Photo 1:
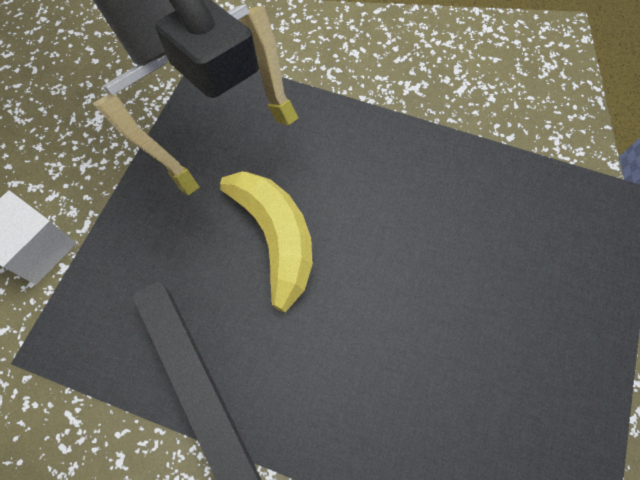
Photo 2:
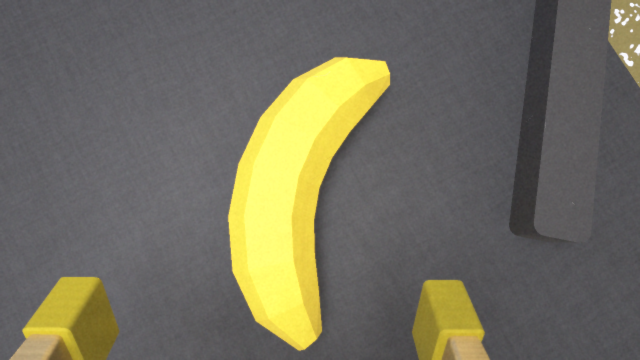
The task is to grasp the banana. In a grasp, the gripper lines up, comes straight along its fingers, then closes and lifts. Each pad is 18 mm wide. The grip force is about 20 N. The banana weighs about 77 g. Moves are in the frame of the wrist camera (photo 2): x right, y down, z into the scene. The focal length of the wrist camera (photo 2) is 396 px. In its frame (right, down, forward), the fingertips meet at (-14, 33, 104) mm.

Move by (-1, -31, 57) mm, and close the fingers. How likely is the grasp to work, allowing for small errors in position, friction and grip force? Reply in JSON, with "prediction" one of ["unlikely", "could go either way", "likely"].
{"prediction": "likely"}

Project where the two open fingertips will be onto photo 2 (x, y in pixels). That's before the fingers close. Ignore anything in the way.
(184, 183) and (381, 186)

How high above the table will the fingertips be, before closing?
16 mm
